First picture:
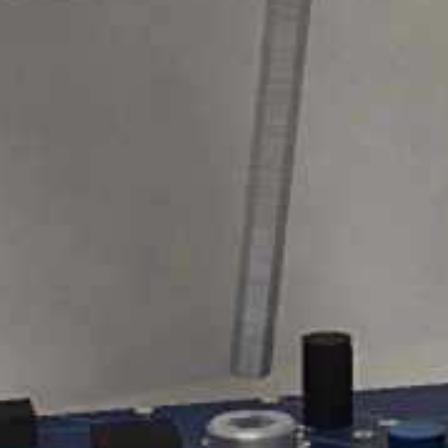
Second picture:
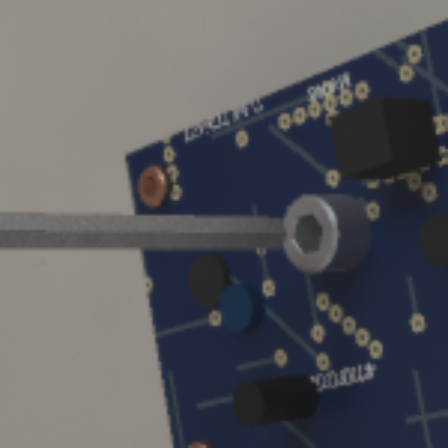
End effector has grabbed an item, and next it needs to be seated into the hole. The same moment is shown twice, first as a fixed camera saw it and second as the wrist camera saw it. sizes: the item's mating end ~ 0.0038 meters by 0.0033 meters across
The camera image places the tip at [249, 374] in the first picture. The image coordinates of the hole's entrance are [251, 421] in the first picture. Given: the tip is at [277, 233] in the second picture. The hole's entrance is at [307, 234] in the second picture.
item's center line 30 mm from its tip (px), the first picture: [284, 41]
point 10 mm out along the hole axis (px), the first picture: [249, 314]
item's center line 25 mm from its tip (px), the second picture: [65, 231]
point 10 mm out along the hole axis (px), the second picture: [238, 236]
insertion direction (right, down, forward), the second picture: [0.68, -0.02, 0.73]
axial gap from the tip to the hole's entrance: 5 mm
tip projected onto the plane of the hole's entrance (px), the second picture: [307, 232]
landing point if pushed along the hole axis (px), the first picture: [250, 422]

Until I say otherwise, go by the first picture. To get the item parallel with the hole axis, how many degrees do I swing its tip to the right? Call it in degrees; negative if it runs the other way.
7.3

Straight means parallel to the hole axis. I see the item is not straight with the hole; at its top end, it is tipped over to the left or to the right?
It is tipped to the right.

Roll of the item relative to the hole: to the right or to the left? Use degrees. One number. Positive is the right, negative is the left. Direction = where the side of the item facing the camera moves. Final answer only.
-12.7

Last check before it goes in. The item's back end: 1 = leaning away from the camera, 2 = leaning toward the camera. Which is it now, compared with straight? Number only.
2

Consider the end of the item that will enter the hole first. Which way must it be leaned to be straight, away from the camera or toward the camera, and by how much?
Toward the camera, 2.2°

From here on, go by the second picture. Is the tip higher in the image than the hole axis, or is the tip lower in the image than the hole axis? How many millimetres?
0 mm
